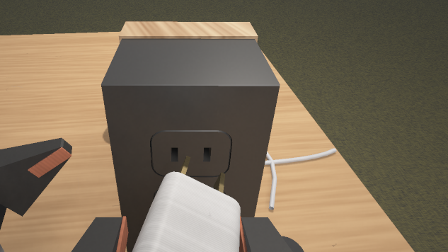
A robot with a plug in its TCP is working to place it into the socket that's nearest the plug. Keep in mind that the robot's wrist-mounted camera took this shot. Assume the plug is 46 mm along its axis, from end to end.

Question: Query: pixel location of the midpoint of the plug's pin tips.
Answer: [202, 170]
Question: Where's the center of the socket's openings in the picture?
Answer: [190, 154]
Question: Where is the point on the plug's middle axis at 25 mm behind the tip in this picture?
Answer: [188, 233]
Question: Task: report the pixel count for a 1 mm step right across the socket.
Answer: 2.6
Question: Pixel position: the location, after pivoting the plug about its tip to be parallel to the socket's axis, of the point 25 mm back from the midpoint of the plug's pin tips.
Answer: [208, 247]
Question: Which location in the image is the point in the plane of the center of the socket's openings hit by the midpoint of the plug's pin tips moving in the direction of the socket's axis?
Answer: [200, 144]
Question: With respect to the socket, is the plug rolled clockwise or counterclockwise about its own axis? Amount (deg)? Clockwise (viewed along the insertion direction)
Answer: clockwise, 20°
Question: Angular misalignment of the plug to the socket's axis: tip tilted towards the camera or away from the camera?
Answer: away
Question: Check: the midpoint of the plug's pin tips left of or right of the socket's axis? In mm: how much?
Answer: right, 3.9 mm
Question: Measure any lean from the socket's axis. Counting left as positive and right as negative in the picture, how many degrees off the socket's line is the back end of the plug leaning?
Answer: 12°
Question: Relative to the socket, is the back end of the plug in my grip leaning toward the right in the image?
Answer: No
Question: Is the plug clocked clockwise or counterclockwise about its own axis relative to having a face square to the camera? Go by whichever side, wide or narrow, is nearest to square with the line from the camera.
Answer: clockwise
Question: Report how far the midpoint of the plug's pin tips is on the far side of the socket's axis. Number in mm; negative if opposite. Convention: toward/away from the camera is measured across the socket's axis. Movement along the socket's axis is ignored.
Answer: -5.2
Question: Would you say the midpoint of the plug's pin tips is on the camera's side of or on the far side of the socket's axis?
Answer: camera's side
